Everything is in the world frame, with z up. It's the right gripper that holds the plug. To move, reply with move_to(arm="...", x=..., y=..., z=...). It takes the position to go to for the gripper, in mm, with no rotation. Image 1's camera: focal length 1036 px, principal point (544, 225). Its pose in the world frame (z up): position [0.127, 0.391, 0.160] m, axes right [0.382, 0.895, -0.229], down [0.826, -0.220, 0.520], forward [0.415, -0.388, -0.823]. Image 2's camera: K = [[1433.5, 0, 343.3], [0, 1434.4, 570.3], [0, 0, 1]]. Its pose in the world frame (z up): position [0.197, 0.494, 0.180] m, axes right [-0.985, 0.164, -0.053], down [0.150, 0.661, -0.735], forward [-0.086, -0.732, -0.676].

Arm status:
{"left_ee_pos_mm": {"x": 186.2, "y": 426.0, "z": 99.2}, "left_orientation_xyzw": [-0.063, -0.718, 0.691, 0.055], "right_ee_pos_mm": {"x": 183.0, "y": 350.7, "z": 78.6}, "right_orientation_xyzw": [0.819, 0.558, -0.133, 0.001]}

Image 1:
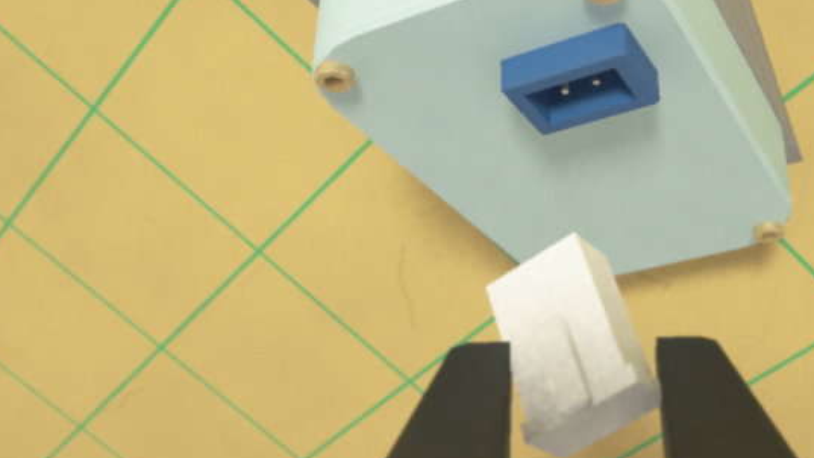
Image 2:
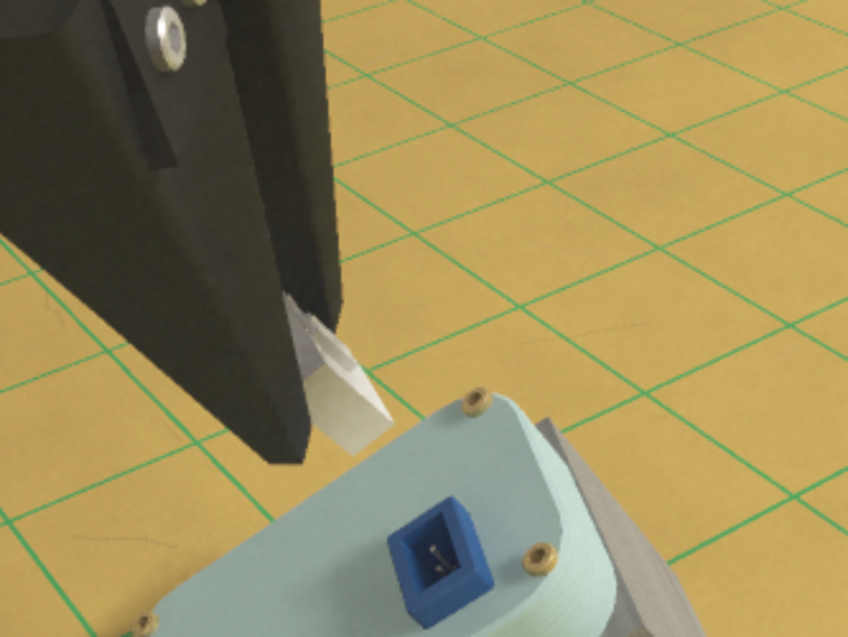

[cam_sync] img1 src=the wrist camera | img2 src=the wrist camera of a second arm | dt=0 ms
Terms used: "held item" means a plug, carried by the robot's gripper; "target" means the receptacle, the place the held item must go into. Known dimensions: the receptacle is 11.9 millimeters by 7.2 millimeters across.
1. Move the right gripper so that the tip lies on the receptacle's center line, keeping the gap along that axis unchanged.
move_to(arm="right", x=187.8, y=353.1, z=75.5)
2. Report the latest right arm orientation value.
[0.819, 0.558, -0.133, 0.001]
